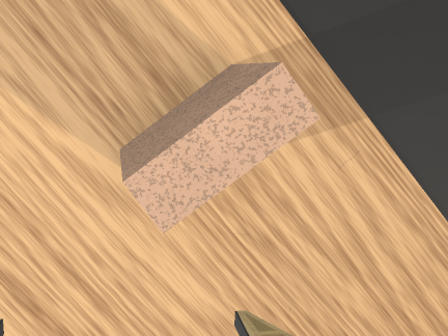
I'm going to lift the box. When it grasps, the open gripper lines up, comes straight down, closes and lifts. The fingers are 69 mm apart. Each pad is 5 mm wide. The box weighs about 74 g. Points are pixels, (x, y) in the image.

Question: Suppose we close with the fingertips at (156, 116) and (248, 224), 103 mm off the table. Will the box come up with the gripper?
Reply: No
